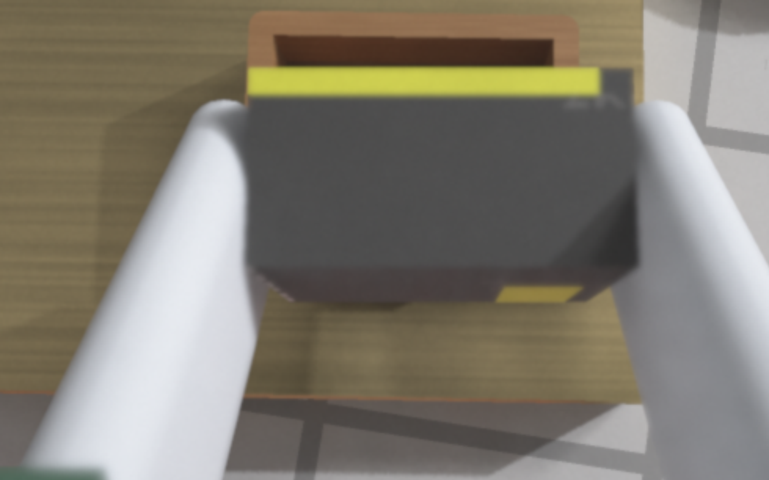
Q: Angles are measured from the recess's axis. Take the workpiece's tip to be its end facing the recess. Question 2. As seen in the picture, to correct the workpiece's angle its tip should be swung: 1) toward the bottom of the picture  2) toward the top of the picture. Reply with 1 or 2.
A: 2

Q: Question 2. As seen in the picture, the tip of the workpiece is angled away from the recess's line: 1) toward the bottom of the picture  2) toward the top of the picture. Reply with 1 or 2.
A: 1

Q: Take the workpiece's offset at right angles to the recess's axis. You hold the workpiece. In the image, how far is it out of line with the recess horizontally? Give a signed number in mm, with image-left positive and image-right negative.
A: -3.5 mm

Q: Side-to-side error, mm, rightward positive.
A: 3.5 mm

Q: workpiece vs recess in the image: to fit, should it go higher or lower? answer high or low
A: high

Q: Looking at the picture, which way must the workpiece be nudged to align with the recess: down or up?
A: Up
